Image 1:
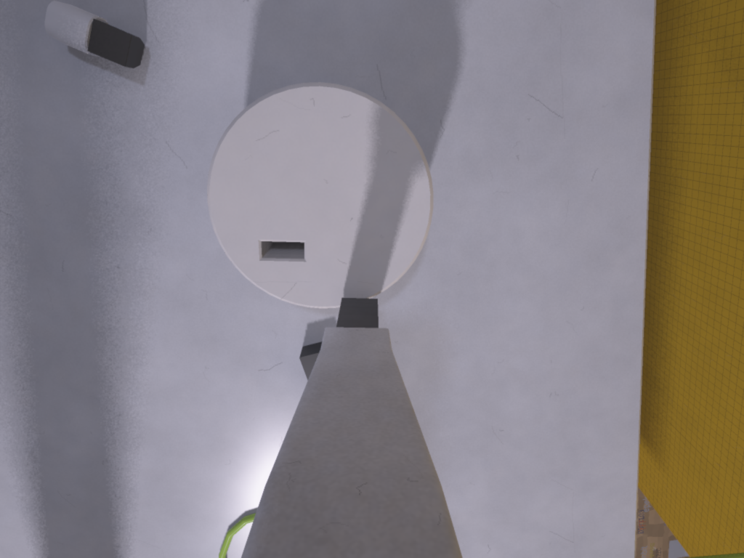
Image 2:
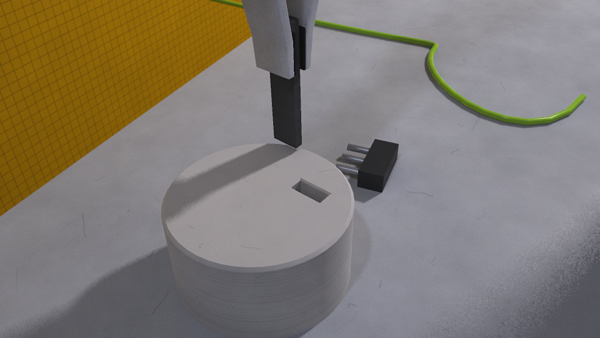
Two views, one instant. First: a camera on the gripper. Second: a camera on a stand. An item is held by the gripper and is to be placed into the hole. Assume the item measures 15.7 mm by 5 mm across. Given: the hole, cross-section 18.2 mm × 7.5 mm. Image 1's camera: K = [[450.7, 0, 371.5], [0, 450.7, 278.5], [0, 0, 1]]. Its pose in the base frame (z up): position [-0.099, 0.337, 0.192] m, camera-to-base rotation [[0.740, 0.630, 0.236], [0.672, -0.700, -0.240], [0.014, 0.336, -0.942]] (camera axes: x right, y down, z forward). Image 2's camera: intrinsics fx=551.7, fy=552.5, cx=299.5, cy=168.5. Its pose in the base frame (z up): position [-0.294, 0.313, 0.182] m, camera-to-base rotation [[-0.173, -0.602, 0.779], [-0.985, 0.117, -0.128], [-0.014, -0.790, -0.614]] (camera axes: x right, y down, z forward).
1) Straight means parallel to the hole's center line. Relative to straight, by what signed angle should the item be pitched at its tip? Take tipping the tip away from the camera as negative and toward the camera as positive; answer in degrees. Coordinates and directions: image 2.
+2°

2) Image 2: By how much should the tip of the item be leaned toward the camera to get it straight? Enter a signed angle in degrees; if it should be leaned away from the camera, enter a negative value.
2°

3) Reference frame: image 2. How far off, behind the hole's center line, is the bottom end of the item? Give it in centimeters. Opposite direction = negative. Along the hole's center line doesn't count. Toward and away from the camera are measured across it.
+3.85

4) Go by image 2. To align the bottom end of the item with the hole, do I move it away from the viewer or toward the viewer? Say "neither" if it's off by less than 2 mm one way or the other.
Toward

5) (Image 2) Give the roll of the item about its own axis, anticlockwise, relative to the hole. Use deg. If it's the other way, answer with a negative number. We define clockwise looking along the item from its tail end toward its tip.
0
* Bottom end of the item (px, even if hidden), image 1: [359, 302]
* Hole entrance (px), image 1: [282, 250]
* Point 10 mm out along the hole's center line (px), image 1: [278, 257]
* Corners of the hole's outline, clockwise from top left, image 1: [260, 241], [303, 242], [304, 259], [261, 258]
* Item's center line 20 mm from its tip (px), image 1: [358, 320]
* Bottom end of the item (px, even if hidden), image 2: [287, 142]
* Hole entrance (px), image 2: [309, 190]
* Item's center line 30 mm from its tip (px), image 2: [285, 95]
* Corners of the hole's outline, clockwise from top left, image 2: [290, 186], [300, 179], [329, 193], [319, 201]
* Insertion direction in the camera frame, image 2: [0.01, 0.79, 0.61]
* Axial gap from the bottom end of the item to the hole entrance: 0.18 cm
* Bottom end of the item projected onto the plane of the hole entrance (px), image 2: [288, 145]
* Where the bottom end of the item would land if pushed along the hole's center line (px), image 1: [359, 301]
